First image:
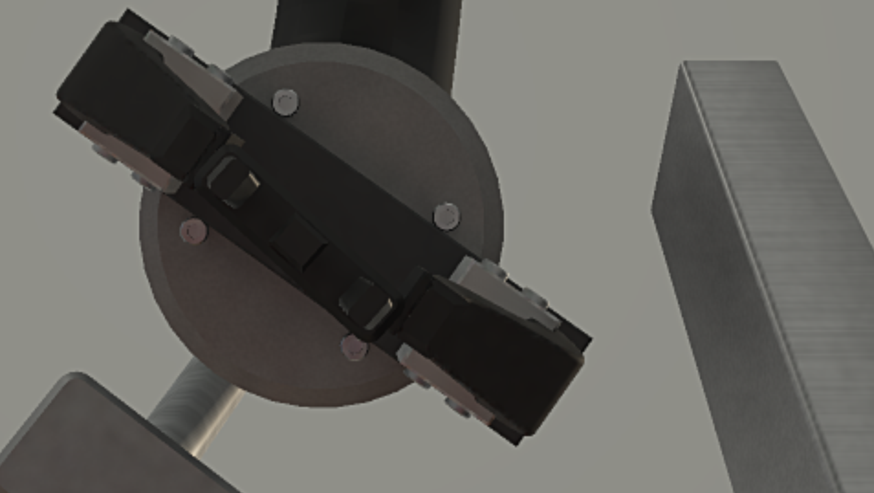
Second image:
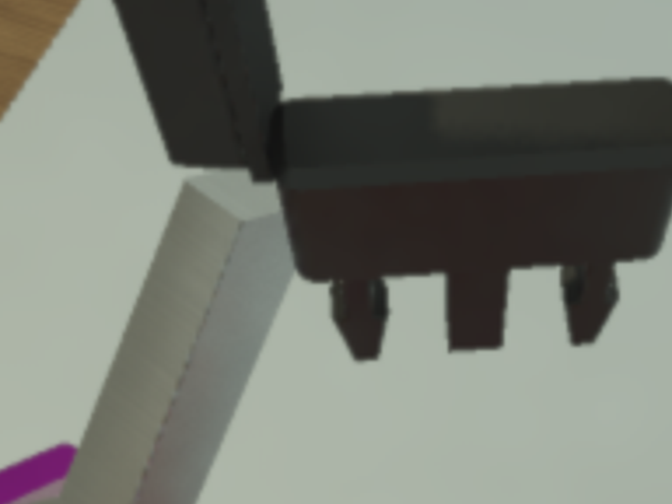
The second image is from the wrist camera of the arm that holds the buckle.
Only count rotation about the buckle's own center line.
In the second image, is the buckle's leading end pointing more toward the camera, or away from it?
Away
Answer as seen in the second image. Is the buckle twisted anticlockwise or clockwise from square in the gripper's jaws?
Anticlockwise
